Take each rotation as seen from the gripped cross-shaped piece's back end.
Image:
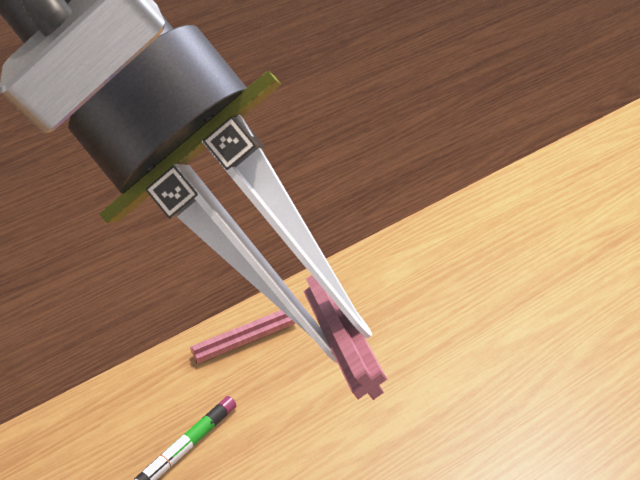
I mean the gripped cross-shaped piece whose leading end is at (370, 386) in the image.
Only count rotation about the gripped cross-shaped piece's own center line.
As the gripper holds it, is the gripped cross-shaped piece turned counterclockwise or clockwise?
Counterclockwise
